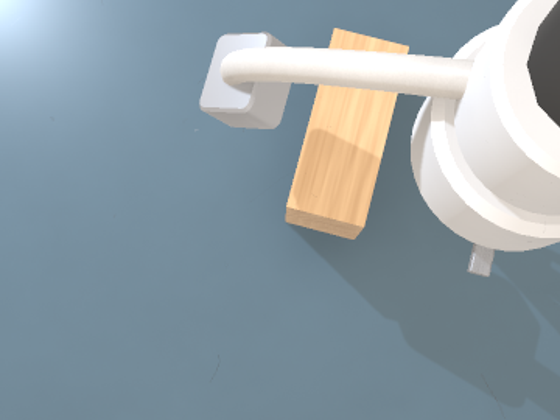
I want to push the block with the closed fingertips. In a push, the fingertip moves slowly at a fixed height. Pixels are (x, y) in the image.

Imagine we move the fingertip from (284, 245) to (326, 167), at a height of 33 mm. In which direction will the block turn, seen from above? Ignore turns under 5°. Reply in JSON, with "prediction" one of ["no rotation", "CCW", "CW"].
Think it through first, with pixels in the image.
In the image, it goes mostly up.
The center of mass is at (344, 138).
The push's line passes through the center of mass.
Pushing up, through the center of mass, slides it with almost no turn.
Answer: {"prediction": "no rotation"}
